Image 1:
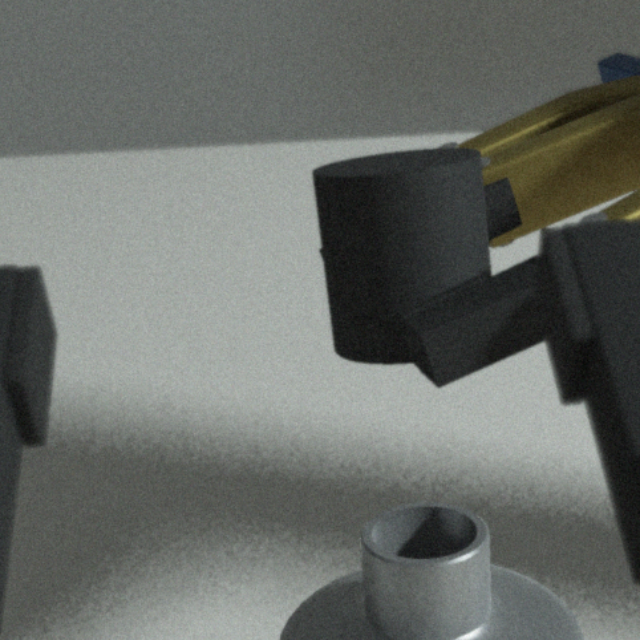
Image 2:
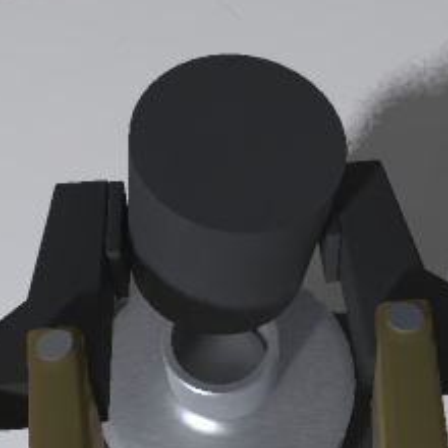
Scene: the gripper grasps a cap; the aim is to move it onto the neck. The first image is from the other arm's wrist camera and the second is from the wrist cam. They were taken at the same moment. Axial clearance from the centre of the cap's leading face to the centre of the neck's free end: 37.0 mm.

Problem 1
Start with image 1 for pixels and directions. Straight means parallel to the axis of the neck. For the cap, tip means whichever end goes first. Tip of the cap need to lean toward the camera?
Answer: No
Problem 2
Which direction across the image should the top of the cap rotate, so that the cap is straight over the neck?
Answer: Right
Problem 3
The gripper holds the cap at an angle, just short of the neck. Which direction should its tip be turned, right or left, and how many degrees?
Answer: Left, 3.3 degrees
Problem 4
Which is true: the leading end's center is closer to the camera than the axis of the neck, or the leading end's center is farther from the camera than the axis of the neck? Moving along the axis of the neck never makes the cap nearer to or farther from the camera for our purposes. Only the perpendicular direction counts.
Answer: Farther
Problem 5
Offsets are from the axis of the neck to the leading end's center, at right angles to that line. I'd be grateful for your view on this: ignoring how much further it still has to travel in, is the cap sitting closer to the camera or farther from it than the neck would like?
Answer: farther
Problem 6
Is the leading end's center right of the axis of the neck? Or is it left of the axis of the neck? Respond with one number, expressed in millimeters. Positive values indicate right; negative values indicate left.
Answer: 0.1
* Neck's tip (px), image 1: (424, 531)
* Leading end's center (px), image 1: (415, 341)
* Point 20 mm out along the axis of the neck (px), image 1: (419, 432)
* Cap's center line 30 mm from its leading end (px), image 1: (397, 171)
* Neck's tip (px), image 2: (219, 337)
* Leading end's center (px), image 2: (218, 253)
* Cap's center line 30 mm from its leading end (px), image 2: (237, 145)
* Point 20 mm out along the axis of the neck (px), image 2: (215, 295)
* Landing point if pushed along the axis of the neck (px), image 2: (225, 339)
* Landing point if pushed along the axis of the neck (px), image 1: (424, 528)
